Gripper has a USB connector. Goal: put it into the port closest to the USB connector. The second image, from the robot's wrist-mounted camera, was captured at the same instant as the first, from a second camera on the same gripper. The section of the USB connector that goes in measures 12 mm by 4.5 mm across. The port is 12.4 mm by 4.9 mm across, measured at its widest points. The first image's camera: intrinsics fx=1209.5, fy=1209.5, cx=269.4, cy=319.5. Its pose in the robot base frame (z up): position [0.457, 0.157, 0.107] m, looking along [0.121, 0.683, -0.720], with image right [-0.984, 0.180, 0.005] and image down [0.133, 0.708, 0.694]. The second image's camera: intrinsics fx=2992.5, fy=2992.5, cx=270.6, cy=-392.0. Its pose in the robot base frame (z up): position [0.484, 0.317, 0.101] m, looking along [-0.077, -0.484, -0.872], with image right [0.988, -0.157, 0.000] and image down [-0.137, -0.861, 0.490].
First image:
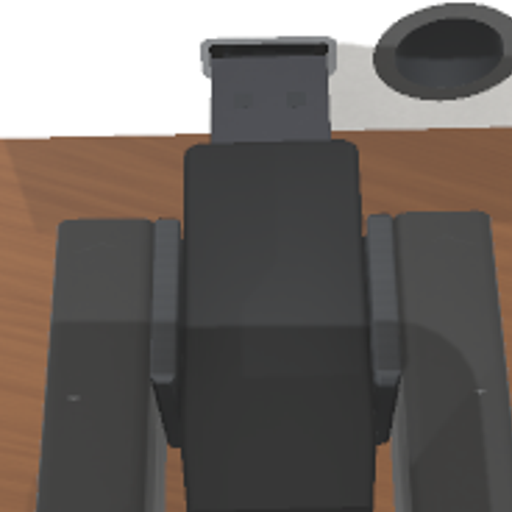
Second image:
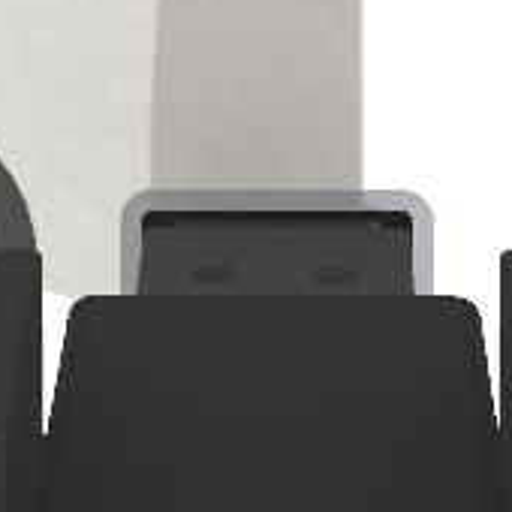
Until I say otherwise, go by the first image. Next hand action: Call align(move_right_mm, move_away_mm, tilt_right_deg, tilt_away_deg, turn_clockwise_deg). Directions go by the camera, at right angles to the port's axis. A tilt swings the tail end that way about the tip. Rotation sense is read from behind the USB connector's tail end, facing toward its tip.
align(0.0, 0.0, 0, 0, 0)
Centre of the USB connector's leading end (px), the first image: x=269, y=68
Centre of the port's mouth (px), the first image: x=268, y=58
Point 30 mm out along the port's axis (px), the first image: x=272, y=312
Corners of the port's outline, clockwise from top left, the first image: x=208, y=44, x=328, y=41, x=327, y=71, x=211, y=74
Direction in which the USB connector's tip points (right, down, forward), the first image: [-0.02, -0.89, 0.45]
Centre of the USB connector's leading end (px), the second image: x=276, y=273
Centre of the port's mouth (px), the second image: x=277, y=260
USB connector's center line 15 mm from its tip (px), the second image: x=274, y=419
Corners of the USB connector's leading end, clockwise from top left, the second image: x=143, y=225, x=409, y=226, x=408, y=320, x=144, y=319
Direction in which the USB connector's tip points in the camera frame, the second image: [0.01, -0.17, 0.98]
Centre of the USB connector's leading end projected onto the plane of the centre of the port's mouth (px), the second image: x=276, y=261
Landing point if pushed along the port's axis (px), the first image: x=269, y=58
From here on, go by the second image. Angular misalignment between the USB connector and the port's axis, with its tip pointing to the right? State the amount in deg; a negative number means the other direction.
0
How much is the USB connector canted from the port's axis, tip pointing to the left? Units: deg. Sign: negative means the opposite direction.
0
